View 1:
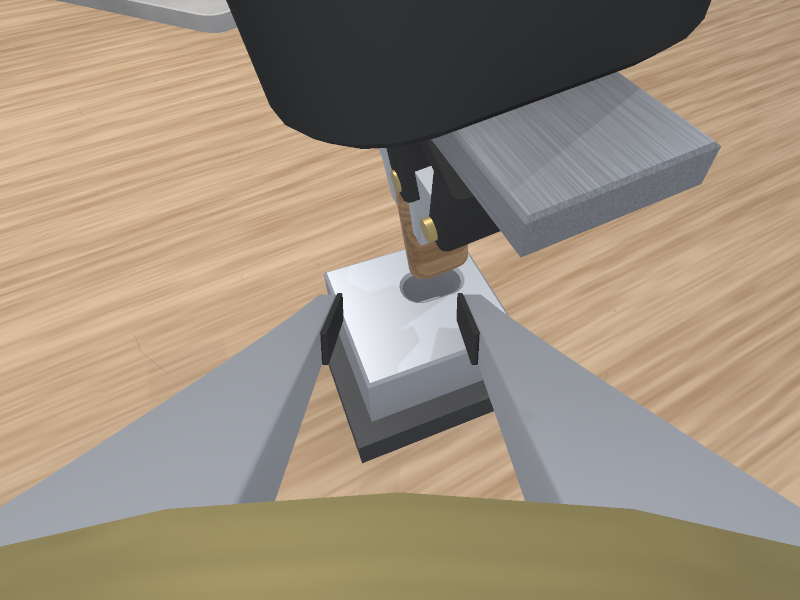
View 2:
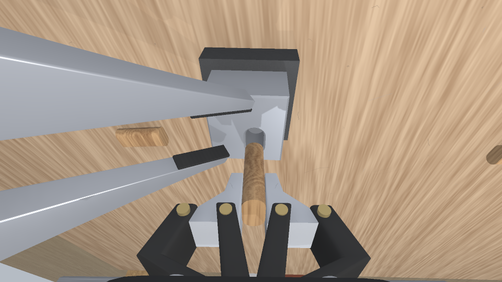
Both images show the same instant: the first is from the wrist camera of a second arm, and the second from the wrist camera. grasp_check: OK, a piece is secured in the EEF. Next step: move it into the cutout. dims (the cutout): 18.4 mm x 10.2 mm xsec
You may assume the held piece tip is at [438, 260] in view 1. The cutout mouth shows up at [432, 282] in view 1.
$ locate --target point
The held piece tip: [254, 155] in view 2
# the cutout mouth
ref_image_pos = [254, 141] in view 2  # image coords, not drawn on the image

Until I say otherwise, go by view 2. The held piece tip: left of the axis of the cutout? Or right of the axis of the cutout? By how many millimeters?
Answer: 0 mm
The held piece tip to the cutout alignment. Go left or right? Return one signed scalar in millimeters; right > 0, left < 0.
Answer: 0
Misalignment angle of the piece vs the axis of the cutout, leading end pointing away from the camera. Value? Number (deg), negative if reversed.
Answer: 8
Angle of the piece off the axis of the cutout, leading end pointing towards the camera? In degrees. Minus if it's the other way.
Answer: -8
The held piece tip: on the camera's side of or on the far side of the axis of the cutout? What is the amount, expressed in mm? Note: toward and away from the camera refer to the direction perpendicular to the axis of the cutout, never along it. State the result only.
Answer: Far side, 1 mm
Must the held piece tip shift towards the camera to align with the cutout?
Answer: Yes
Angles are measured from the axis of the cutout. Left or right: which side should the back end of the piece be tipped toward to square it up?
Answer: Left
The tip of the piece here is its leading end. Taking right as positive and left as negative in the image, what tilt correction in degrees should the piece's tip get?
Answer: 2°
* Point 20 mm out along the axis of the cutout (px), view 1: [437, 237]
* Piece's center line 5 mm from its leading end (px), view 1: [437, 249]
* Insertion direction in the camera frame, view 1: [-0.01, 0.58, 0.82]
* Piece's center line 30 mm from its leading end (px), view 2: [253, 201]
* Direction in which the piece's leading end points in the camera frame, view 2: [0.01, -0.60, 0.80]
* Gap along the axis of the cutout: 9 mm
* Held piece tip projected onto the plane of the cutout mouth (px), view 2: [255, 143]
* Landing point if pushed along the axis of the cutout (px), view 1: [435, 280]
